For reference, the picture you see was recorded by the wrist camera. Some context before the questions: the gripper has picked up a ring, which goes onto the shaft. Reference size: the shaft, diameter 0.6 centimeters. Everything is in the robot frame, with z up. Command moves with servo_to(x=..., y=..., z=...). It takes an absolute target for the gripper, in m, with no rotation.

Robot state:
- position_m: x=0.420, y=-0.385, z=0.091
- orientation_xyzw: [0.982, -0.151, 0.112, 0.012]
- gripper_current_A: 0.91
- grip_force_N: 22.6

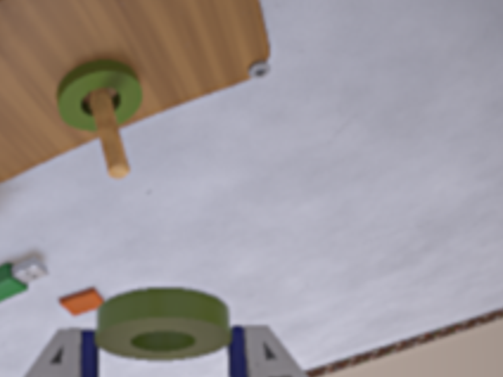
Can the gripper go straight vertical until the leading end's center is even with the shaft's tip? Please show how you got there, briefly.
Now at x=0.420, y=-0.385, z=0.091
Move by x=0.000, y=0.000, z=-0.051
x: 0.420 + 0.000 = 0.420
y: -0.385 + 0.000 = -0.385
z: 0.091 - 0.051 = 0.040
Answer: servo_to(x=0.420, y=-0.385, z=0.040)

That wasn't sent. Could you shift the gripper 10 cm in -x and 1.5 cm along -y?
servo_to(x=0.320, y=-0.400, z=0.091)
